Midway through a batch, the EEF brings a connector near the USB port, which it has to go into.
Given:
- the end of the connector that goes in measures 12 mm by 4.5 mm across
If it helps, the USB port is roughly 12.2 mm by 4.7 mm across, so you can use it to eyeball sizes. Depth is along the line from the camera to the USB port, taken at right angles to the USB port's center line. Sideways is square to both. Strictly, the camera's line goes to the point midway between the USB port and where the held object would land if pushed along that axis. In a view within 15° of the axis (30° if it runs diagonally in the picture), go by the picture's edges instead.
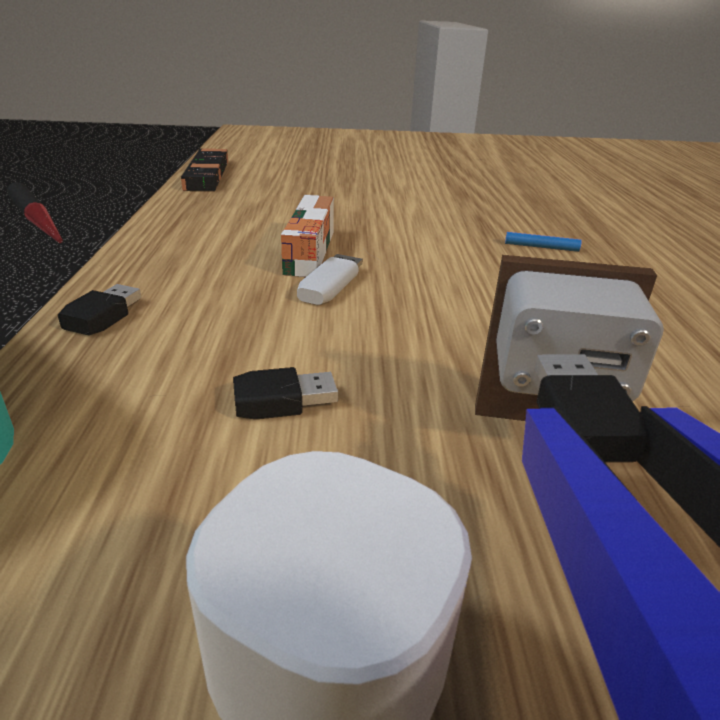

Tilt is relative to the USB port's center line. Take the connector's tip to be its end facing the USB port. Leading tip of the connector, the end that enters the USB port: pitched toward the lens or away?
Toward the lens
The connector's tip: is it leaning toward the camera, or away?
toward
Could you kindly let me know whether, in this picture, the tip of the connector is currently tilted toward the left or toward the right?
The tip is tilted toward the left.
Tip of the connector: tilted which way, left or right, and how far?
8° to the left
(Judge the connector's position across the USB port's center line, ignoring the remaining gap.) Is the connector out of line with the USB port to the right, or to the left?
left
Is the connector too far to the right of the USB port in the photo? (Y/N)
N
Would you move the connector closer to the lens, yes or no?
No
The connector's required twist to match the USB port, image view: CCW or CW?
CW
